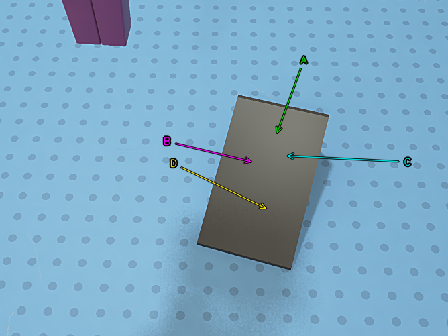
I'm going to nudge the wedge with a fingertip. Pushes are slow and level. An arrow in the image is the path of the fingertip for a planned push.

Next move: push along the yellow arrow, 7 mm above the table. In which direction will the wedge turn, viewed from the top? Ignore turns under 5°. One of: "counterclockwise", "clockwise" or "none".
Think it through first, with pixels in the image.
The push goes from [181, 167] to [265, 208].
In the image, it goes mostly right.
The center of mass is at [267, 167]. Projected to the push's height, it's at [266, 171].
The push's line passes below the center of mass.
Pushing right, below the center of mass, turns it counterclockwise.
Answer: counterclockwise
